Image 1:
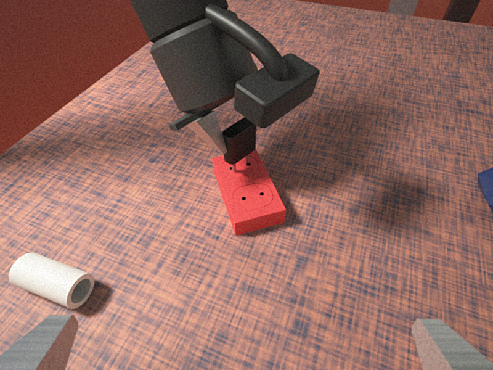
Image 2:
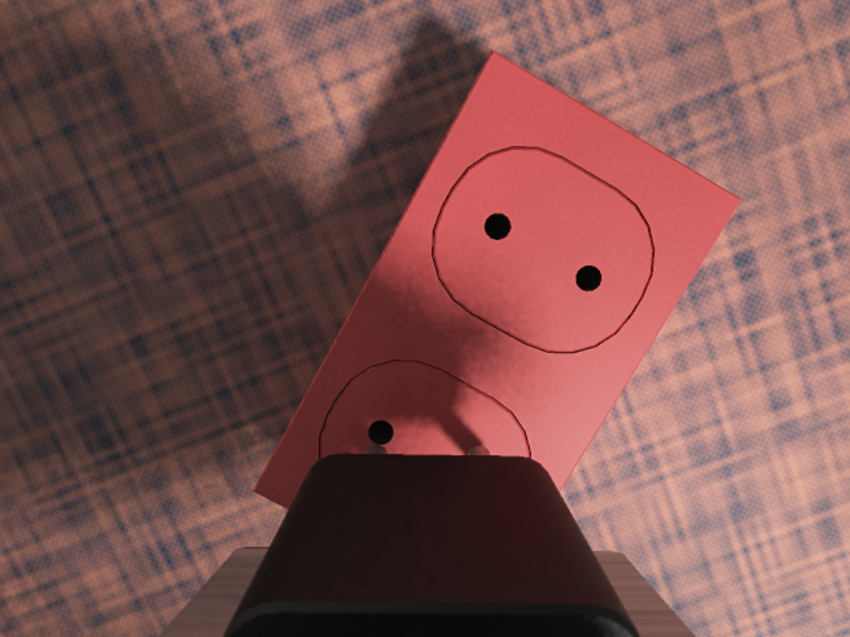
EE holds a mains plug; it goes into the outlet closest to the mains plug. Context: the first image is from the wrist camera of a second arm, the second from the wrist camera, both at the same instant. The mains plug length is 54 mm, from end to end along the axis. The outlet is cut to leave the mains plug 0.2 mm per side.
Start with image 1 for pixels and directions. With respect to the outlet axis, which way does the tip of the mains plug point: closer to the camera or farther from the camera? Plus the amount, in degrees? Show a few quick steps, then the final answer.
Tip at [240, 165]
50 mm back along its center line: [239, 129]
If it were straight, that would be at [239, 129]
The difference has a component of 0.4 px closer to the camera
At about 0.67 px/mm, that's 0.4 / 0.67 = 0.6 mm
Its back end leans asin(0.6 / 50) = 1° that way, so its tip points farther from the camera
Answer: farther, 1°
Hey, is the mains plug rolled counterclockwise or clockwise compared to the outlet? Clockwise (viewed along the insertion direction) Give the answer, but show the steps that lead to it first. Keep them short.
Across its tip, its midline runs from [232, 171] to [247, 160]
Matched to the outlet, that would run from [230, 168] to [250, 163]
So it's rolled about 28° counterclockwise
Answer: counterclockwise
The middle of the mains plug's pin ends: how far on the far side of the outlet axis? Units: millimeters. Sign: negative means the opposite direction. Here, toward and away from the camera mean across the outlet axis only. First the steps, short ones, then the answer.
Image 1: tip at [240, 165], outlet at [240, 166]
Image 2: tip at [427, 455], outlet at [425, 455]
Let g be the gap along the axis, d the offset away from image 1's camera, and s the offset to the right in image 1
s ≈ 0.2 mm
In image 1 it looks 0.5 mm out along the axis: 0.7 g + 0.72 d = 0.5
In image 2 it looks 0.4 mm across the axis (right is positive): -0.7 d - 0.71 s = 0.4
Solving: g = 1.5 mm, d = -0.8 mm
Answer: -0.8
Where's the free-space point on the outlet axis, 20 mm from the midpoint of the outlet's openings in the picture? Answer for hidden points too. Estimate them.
[239, 152]
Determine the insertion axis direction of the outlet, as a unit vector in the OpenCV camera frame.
[0.01, 0.65, 0.76]
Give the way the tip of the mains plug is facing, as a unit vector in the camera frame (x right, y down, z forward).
[0.00, 0.64, 0.77]
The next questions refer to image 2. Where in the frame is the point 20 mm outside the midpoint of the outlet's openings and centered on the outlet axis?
[425, 507]
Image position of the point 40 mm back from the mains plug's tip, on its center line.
[430, 588]
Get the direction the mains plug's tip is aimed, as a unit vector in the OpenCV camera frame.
[-0.01, -0.12, 0.99]
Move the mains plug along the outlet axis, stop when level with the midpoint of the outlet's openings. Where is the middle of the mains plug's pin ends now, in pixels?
[427, 452]
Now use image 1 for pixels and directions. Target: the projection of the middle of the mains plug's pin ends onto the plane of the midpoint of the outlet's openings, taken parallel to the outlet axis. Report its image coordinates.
[240, 166]
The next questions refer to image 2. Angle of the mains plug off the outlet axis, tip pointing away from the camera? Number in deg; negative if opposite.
+1
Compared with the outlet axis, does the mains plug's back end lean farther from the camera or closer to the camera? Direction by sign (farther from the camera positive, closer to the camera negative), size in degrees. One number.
-1
